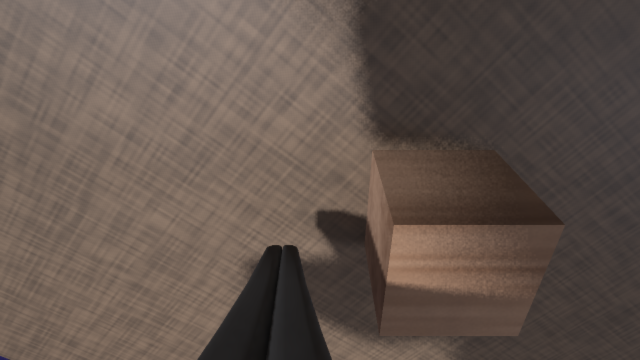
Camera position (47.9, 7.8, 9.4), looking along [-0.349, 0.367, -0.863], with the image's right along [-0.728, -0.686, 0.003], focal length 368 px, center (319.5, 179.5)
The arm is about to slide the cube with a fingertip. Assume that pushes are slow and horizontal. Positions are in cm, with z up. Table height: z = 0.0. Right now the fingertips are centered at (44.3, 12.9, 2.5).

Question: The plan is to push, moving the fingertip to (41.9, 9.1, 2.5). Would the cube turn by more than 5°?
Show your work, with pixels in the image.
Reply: The push goes from (283, 253) to (468, 214).
In the image, it goes mostly right.
The center of mass is at (440, 237). Projected to the push's height, it's at (449, 256).
The push's line passes above the center of mass.
Pushing right, above the center of mass, turns it clockwise.
Answer: Yes.

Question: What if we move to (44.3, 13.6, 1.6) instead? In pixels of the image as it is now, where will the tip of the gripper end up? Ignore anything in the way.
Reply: (270, 245)

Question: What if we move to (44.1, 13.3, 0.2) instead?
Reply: (286, 211)
